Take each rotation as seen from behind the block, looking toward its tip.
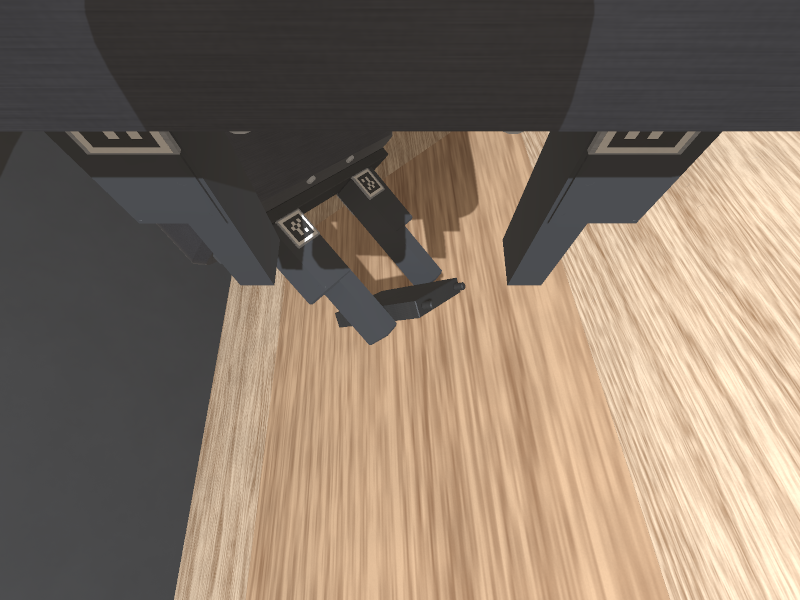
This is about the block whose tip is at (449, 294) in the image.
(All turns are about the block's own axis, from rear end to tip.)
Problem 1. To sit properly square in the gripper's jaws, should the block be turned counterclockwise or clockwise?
clockwise
